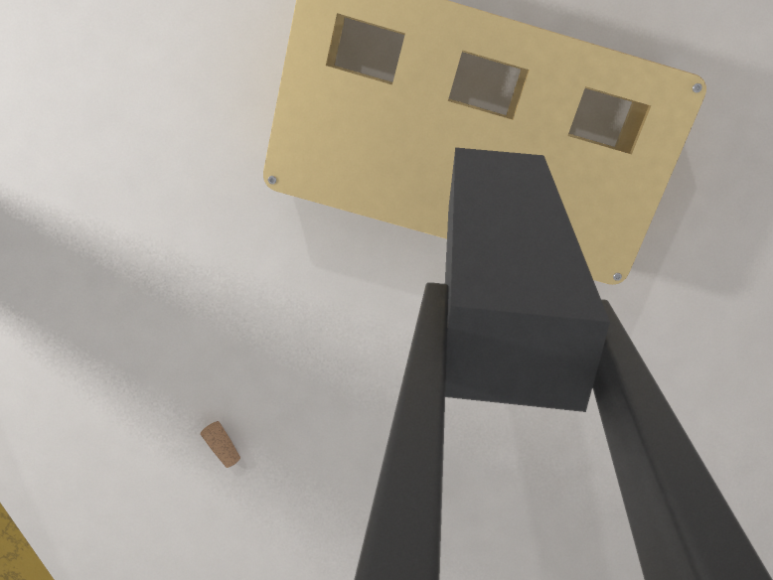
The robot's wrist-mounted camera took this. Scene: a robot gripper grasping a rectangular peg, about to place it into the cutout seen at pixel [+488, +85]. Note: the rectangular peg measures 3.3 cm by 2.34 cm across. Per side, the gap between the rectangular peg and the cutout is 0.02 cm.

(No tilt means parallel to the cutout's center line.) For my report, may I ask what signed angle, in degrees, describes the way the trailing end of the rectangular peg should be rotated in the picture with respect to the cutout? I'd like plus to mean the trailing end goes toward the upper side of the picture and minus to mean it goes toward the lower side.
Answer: +8°

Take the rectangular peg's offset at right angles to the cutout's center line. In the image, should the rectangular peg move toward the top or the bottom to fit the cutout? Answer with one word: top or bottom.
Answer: top

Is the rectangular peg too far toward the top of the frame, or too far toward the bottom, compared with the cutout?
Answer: Too far toward the bottom

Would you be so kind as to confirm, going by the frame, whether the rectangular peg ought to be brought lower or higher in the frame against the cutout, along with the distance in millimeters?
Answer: Higher, 32.0 mm

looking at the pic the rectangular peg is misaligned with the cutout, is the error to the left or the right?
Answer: to the left

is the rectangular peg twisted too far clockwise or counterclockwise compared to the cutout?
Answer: counterclockwise

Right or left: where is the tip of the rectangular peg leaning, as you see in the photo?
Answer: right

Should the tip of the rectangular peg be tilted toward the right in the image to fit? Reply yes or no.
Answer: no
